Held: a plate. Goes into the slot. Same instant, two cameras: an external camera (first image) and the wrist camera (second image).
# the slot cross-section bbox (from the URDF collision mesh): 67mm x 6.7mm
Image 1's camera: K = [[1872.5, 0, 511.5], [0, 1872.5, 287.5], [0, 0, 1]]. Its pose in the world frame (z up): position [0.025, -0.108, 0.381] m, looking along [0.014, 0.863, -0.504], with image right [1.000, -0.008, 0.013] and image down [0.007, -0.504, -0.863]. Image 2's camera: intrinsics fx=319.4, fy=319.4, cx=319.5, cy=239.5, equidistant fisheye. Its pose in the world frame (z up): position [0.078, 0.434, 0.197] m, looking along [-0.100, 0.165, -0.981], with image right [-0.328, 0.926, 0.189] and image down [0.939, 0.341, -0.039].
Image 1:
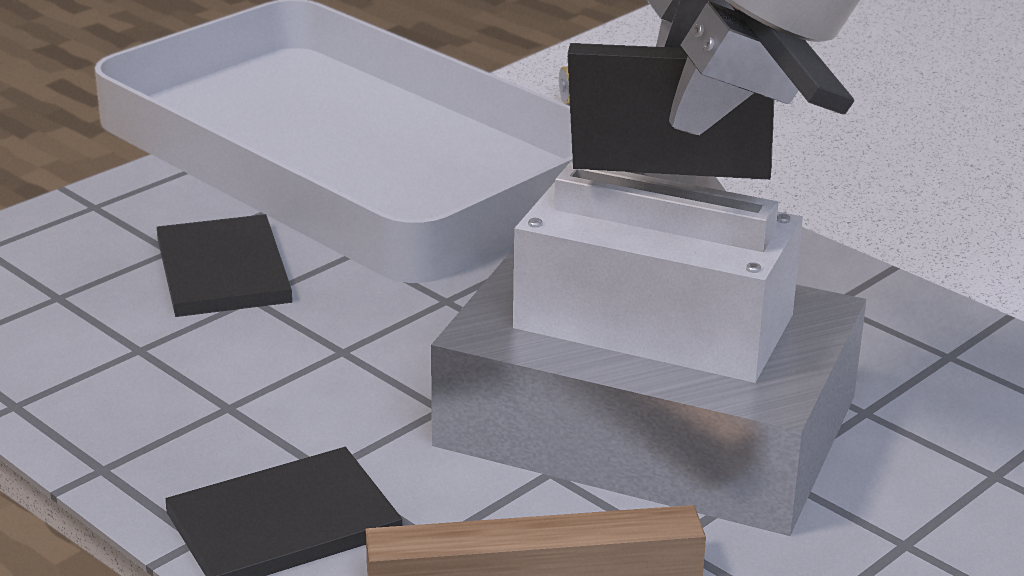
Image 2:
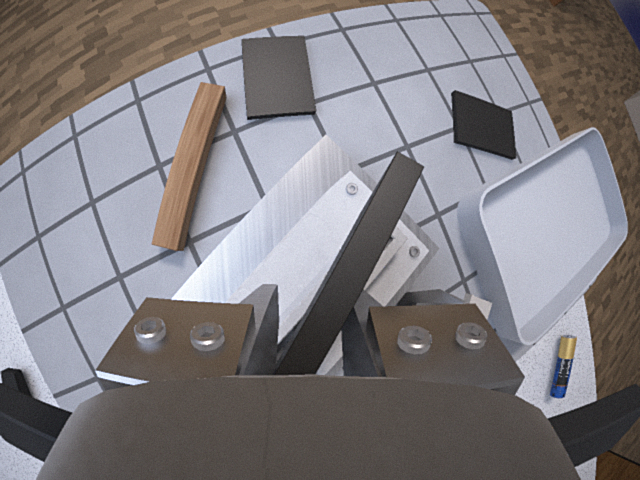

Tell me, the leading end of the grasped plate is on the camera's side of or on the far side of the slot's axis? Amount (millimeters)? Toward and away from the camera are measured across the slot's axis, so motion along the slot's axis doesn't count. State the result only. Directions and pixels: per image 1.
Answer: 5 mm to the camera's side
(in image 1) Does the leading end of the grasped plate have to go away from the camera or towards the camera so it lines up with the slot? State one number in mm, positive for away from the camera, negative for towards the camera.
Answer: +5
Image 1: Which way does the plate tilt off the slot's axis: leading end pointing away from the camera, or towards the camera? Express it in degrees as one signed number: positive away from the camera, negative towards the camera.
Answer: +11.4
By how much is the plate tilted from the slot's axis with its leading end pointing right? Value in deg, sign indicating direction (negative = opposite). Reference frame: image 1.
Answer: +3.1
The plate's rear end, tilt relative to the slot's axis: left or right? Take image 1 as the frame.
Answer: left
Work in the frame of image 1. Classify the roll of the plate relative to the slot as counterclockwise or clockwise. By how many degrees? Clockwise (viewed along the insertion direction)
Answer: 12.4 degrees counterclockwise
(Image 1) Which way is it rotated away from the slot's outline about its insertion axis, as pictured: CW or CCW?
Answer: CCW
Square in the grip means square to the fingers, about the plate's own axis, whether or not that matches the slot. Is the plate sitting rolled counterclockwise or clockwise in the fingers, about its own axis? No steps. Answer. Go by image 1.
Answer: clockwise
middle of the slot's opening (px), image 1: (665,189)
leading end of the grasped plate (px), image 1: (671,168)
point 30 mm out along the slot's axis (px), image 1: (670,109)
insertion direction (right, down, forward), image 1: [-0.01, 0.86, 0.50]
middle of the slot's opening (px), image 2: (329,301)
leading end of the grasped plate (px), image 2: (320,305)
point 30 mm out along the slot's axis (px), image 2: (353,318)
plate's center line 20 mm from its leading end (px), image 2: (323,307)
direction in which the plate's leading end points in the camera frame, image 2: [-0.03, 0.17, 0.98]
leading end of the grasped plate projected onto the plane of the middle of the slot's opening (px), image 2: (314,300)
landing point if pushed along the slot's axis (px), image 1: (670,196)
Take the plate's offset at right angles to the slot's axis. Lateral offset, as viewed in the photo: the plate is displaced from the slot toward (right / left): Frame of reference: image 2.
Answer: Left
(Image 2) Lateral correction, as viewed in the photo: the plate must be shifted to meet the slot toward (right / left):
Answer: Right
